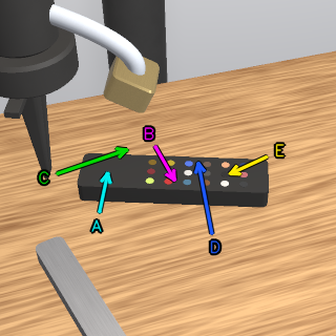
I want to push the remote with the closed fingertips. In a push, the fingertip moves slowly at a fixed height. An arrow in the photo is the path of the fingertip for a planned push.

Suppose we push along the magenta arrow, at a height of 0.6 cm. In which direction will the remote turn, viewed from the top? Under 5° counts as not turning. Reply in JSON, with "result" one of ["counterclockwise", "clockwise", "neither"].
{"result": "neither"}

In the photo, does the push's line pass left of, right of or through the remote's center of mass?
Through it

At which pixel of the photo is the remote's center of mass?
(174, 179)

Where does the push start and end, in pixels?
From (155, 146) to (174, 179)
